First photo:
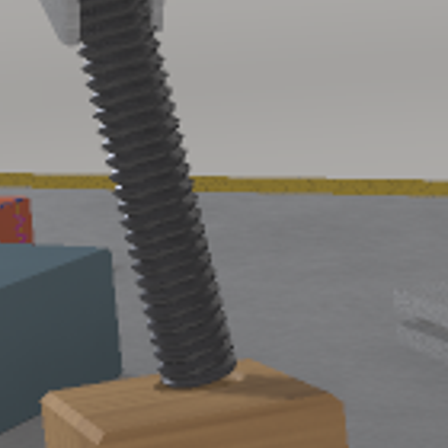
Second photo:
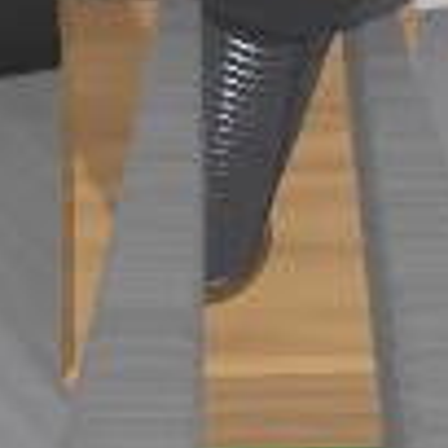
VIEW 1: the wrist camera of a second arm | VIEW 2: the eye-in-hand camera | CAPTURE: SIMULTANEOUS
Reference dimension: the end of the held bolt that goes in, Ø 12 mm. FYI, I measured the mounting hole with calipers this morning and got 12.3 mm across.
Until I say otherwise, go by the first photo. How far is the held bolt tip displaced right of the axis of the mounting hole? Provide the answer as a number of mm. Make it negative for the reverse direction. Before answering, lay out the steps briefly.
Tip at [199, 374], mounting hole at [200, 381]
Gap along the axis ≈ 1.2 mm
Pushed straight in, it lands at [200, 381]
Its miss has a component of 0.3 px left
Scale that way ≈ 6.75 px/mm
Offset = 0.3 / 6.75 = 0.0 mm
So: 0.0
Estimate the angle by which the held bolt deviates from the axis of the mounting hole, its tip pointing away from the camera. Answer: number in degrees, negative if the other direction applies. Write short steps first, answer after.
If it were straight, the held bolt would be seen about 80° from end-on
It's seen about 71° from end-on
Its rear end leans 80 - 71 = 9° toward the camera, so its tip points away from the camera
So: 9
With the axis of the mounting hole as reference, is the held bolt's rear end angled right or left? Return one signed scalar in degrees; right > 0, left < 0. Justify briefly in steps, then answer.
Tip at [199, 374]
50 mm back along its center line: [118, 45]
If it were straight, that would be at [160, 34]
The difference has a component of 42.0 px left
At about 7.06 px/mm, that's 42.0 / 7.06 = 5.9 mm
Its rear end leans asin(5.9 / 50) = 7° that way, so its tip points right
So: -7
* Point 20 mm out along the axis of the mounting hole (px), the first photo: [185, 248]
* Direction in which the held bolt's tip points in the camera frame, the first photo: [0.22, 0.93, 0.30]
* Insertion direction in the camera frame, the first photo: [0.11, 0.98, 0.14]
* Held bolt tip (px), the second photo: [197, 230]
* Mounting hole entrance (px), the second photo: [197, 232]
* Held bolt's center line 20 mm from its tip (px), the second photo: [220, 150]
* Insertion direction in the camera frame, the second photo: [0.05, 0.32, 0.94]
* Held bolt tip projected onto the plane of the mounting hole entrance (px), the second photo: [197, 232]
